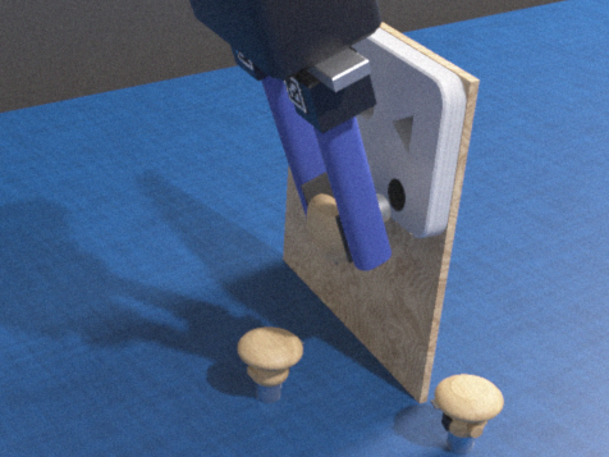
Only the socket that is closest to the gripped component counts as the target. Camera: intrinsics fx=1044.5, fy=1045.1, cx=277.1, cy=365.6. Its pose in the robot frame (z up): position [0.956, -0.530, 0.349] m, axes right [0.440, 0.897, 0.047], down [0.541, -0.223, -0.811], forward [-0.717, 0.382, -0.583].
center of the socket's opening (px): (396, 195)
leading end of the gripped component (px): (382, 206)
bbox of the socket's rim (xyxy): [388, 178, 405, 210]
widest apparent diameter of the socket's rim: 32 px
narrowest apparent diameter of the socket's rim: 16 px
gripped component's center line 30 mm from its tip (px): (333, 227)
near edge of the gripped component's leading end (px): (389, 205)
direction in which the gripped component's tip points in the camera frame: [0.84, -0.39, 0.37]
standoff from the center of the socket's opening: 1.06 cm
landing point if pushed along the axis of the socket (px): (400, 203)
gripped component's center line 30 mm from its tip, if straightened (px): (329, 217)
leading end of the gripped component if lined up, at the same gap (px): (378, 198)
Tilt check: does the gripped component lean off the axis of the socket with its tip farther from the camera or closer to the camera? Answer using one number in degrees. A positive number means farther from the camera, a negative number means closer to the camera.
0.8
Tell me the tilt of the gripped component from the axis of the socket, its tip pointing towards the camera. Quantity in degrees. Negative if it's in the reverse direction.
-0.8
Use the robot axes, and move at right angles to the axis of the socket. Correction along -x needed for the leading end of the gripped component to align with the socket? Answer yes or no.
yes
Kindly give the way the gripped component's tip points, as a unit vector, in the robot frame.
[-0.10, 0.98, 0.14]
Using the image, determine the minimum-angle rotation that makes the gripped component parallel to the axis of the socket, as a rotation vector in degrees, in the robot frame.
[-8, 0, -6]
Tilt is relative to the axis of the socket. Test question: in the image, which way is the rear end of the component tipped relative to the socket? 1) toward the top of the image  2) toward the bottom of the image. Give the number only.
2
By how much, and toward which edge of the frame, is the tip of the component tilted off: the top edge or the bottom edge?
10.2° toward the top edge
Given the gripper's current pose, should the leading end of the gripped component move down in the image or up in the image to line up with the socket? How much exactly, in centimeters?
up, 0.45 cm
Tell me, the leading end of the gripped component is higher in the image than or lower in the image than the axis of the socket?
lower
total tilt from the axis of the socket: 10.2°
